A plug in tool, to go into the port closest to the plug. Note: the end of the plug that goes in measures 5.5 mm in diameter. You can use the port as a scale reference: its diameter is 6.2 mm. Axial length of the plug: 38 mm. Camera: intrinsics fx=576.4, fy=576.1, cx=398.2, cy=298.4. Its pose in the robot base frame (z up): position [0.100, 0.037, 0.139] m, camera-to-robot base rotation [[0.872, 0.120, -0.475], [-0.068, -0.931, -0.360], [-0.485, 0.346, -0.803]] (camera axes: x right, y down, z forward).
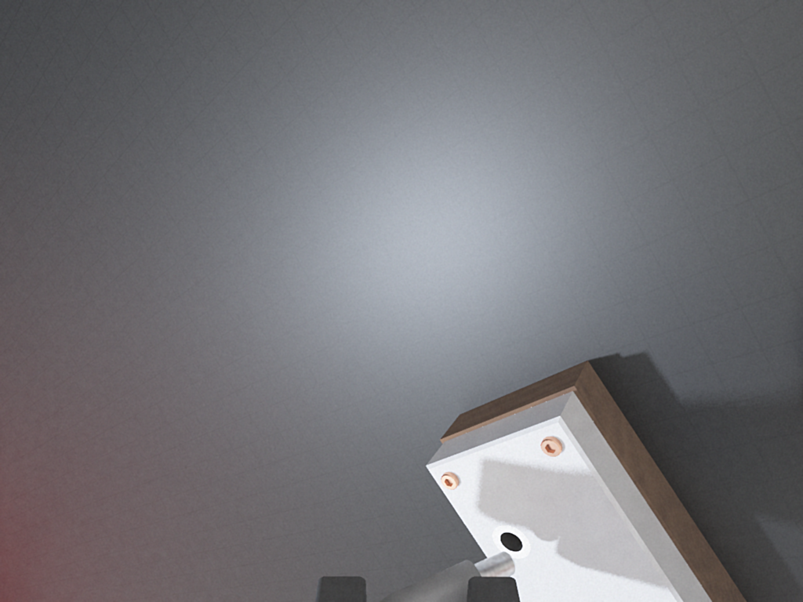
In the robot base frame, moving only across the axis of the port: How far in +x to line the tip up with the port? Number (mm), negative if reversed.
-3.2

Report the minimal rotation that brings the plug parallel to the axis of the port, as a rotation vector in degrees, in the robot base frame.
[5, 31, 0]

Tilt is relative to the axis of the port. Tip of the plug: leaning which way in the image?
Right

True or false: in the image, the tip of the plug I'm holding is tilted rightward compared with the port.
True

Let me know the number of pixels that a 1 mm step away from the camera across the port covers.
2.8

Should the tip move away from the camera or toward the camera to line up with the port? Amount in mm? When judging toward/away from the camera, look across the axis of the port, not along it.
Away, 5.0 mm

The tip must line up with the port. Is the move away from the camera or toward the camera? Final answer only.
Away

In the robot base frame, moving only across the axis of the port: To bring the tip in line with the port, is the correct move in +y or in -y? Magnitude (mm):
-y, 4.2 mm

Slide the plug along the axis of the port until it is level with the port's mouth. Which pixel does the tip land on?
(523, 533)

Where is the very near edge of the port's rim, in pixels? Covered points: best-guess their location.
(514, 534)

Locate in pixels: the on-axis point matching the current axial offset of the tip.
(497, 570)

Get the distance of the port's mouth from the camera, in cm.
16.4 cm

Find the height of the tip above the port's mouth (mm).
10.2 mm

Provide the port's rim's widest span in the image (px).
26 px

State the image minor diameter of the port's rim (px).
17 px

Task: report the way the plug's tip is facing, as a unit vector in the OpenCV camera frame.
[0.87, -0.15, 0.47]

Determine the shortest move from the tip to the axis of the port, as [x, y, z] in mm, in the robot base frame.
[-3.2, -4.2, 0.0]

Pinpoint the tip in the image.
(510, 561)

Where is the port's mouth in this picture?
(511, 541)

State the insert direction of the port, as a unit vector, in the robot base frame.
[0.00, 0.00, -1.00]

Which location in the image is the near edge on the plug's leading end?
(512, 556)

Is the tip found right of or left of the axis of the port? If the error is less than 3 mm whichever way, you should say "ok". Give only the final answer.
ok

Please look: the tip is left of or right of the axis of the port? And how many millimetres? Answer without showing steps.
Right, 1.8 mm
